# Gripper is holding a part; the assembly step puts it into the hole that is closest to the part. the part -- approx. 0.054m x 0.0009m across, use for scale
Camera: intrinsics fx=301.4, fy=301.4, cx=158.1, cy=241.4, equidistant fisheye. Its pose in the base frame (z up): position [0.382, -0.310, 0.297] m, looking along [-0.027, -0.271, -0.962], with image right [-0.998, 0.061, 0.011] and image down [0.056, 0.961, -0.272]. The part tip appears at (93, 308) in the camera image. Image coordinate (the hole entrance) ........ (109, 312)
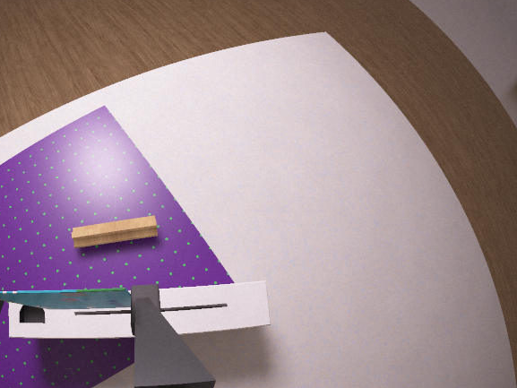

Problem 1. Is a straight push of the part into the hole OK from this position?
Yes. It's lined up and straight, so guide it straight in.
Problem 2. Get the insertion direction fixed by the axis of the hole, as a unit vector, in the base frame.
[0.00, 0.00, -1.00]
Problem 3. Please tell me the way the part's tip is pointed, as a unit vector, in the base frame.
[0.00, 0.00, -1.00]
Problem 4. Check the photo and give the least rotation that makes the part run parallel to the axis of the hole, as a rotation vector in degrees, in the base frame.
[0, 0, 0]
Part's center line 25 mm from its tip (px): (84, 305)
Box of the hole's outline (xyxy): [74, 309, 145, 315]
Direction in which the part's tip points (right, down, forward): [-0.01, 0.27, 0.96]
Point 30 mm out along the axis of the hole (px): (102, 310)
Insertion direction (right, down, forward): [-0.01, 0.27, 0.96]
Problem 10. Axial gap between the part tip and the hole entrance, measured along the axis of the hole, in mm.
Can't tell exactly when looking along the axis: probably 42 to 66 mm. A look from the side would help.
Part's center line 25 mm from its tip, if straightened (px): (84, 305)
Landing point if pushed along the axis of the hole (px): (109, 312)
